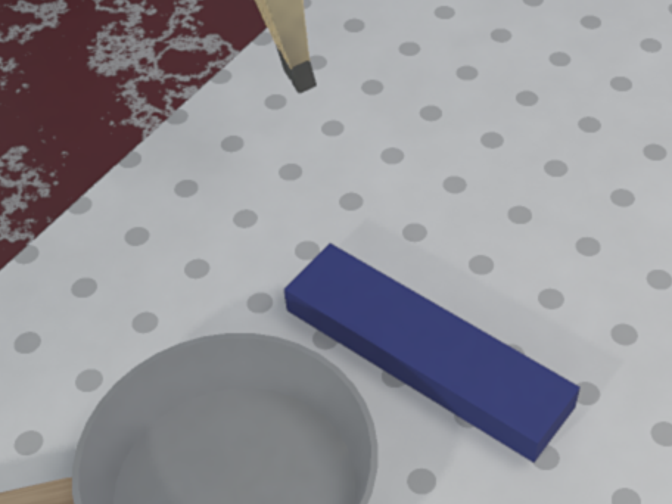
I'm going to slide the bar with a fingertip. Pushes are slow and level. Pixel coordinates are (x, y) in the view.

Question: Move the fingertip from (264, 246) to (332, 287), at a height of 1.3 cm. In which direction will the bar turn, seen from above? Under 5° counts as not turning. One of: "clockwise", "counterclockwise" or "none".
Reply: none
